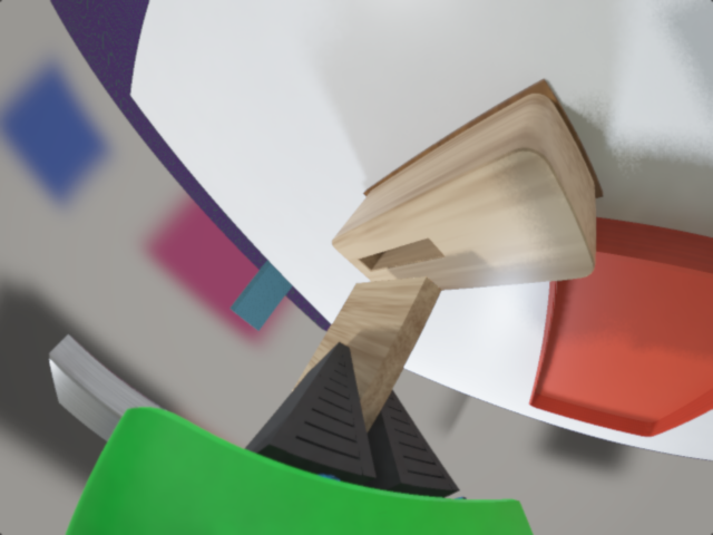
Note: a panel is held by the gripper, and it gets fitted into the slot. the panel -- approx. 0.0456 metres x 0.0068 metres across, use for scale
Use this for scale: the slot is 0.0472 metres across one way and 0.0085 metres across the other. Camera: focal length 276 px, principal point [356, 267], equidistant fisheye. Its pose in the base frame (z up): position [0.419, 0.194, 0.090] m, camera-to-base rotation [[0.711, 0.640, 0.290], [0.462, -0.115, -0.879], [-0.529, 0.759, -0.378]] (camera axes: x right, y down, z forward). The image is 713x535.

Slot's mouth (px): [394, 258]
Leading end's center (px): [391, 285]
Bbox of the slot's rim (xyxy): [358, 238, 444, 271]
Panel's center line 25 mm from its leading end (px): [355, 350]
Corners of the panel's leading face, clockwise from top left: [356, 282], [426, 276], [442, 289], [368, 291]
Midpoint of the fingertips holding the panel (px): [341, 368]
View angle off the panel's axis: 72°
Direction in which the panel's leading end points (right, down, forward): [0.49, -0.82, 0.30]
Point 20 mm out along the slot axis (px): [367, 299]
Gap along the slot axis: 13.9 mm
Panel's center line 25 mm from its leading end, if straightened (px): [351, 347]
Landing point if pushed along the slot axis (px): [409, 255]
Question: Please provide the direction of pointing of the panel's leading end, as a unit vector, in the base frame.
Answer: [-0.09, 0.06, -0.99]
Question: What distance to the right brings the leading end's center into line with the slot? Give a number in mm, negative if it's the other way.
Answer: -4.3
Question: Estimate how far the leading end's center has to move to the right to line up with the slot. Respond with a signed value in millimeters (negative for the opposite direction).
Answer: -4.3
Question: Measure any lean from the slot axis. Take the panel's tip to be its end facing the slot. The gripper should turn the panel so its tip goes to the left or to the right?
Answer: So the tip goes to the right.
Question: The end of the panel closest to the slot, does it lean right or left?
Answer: It leans left.
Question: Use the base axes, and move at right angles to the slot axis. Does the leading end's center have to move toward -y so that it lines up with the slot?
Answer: Yes
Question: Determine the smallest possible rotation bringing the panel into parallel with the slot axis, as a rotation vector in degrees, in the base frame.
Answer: [-3, -5, 0]
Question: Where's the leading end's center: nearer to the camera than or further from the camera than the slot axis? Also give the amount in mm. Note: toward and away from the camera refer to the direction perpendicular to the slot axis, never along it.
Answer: Nearer, 8.1 mm
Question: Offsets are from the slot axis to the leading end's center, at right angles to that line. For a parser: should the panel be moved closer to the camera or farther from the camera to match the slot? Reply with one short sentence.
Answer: It should be moved farther from the camera.
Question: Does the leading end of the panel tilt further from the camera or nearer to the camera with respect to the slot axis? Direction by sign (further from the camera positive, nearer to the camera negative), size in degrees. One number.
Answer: -5
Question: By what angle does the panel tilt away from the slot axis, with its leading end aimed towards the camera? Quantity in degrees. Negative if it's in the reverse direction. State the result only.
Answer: 5
